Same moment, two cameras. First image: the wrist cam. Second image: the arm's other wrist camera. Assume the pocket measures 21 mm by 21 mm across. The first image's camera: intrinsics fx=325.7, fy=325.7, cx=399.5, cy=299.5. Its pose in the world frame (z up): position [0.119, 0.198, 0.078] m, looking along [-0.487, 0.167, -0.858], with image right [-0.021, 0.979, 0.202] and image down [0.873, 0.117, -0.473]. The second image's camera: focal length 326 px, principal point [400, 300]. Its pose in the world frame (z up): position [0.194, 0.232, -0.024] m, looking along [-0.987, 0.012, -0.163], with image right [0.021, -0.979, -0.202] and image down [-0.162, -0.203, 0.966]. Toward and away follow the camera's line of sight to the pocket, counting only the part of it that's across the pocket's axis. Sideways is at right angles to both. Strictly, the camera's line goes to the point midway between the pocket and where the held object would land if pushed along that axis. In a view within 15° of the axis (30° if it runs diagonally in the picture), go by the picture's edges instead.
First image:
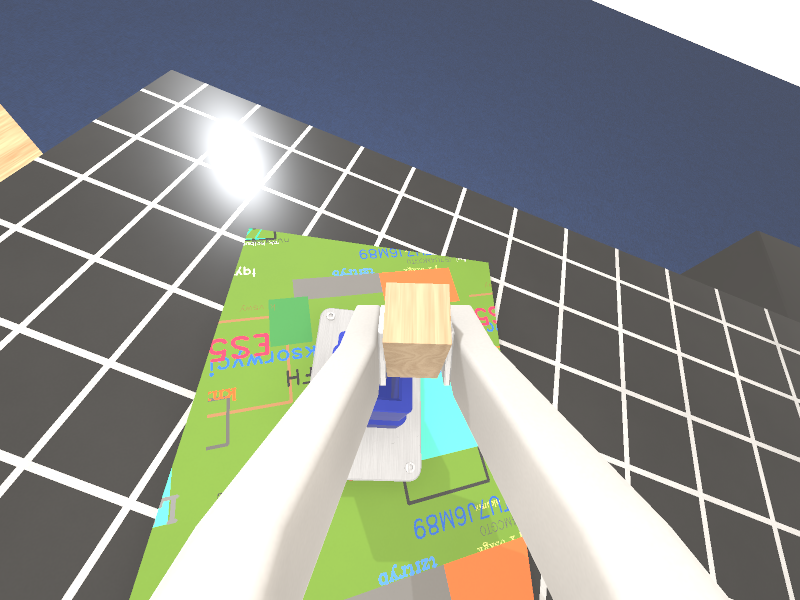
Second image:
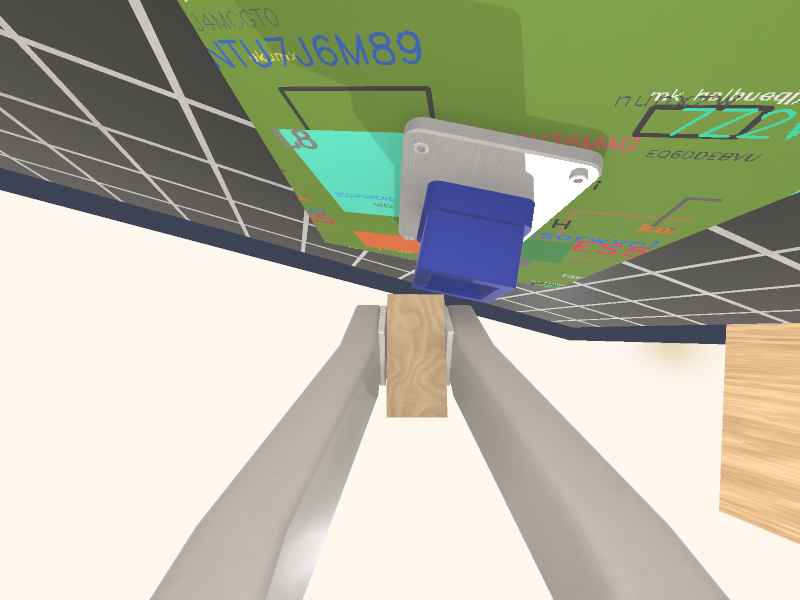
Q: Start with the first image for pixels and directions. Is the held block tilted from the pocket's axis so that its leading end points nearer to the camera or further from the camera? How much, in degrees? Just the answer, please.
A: Further, 8°

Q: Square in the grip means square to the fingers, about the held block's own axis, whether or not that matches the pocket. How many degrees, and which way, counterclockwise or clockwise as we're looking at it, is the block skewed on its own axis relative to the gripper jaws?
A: 2 degrees clockwise

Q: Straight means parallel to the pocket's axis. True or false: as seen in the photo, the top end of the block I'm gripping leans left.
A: True

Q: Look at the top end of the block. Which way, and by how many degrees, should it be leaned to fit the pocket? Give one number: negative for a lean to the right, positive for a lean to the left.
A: -9°

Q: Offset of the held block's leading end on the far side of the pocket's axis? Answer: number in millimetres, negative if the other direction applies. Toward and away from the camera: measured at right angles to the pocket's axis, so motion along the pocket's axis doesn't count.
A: 12

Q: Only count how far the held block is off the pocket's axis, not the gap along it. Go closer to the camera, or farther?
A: Closer.
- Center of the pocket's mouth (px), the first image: [374, 370]
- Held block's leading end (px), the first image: [412, 353]
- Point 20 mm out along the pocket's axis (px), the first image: [382, 354]
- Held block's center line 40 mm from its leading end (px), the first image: [417, 312]
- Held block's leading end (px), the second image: [413, 299]
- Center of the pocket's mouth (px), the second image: [457, 288]
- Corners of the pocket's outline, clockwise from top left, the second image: [432, 275], [495, 288], [478, 298], [426, 287]
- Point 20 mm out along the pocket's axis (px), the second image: [447, 342]
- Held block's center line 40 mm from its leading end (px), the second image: [414, 411]
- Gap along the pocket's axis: 6 mm
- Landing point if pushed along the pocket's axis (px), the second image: [416, 283]
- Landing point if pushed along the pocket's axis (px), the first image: [409, 358]
